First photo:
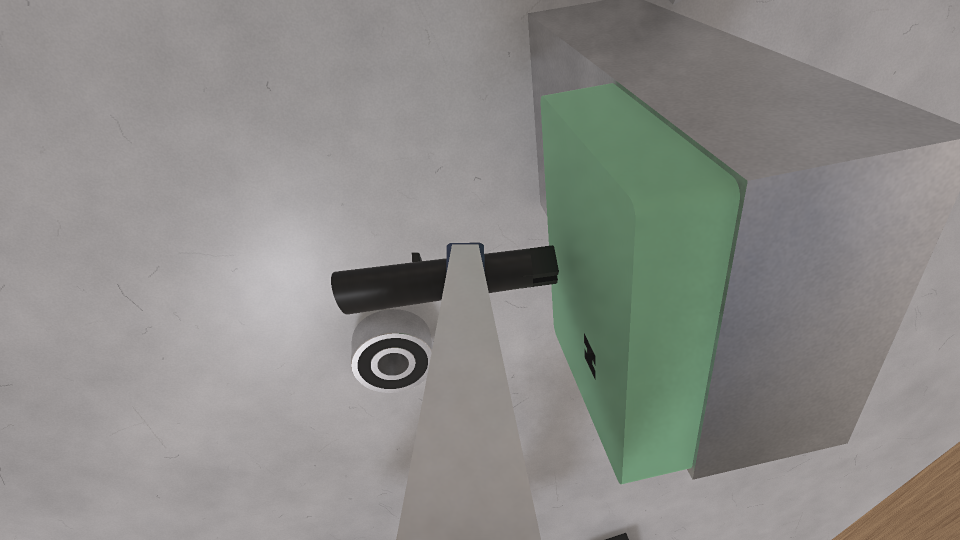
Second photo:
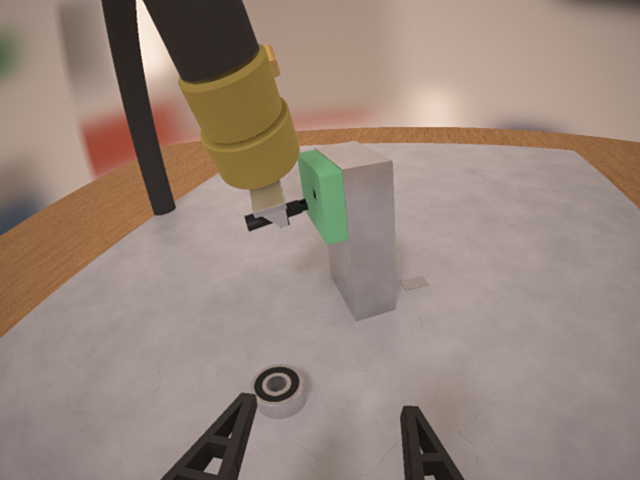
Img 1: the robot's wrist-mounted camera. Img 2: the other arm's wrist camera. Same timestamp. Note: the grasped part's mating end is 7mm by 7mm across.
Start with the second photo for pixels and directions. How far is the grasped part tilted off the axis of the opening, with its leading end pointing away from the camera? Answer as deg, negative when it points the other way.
-2

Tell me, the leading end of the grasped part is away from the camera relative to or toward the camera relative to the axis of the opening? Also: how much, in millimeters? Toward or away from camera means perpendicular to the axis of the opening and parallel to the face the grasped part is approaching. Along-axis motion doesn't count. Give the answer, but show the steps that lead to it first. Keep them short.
The second photo: leading end at (306, 203), opening at (314, 194)
The first photo: leading end at (555, 264), opening at (589, 356)
Let g be the gap along the axis, d the offset away from the second photo's camera, and s the offset downward in the second photo
s ≈ 6.1 mm
In the second photo it looks 7.8 mm out along the axis: 0.98 g + 0.19 d = 7.8
In the first photo it looks -23.1 mm across the axis (down is positive): -0.91 d - 0.42 s = -23.1
Solving: g = 3.6 mm, d = 22.6 mm
So: 22.6 mm away

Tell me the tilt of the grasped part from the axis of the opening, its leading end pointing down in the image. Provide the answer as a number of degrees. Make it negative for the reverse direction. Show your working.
Leading end at (306, 203)
50 mm back along its center line: (249, 222)
If it were straight, that would be at (247, 217)
The difference has a component of 6.0 px down in the image
At about 1.22 px/mm, that's 6.0 / 1.22 = 4.9 mm
Its tail end leans asin(4.9 / 50) = 6° that way, so its leading end points up in the image
So: -6

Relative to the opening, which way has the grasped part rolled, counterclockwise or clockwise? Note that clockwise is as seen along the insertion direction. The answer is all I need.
Clockwise
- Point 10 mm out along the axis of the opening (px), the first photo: (549, 365)
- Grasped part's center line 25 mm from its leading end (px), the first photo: (453, 278)
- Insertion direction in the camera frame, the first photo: [0.98, -0.20, 0.07]
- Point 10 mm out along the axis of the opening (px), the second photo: (302, 197)
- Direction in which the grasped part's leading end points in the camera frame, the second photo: [0.94, -0.32, 0.12]
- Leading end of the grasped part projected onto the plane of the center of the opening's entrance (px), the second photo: (311, 203)
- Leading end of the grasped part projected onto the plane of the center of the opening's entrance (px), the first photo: (570, 261)
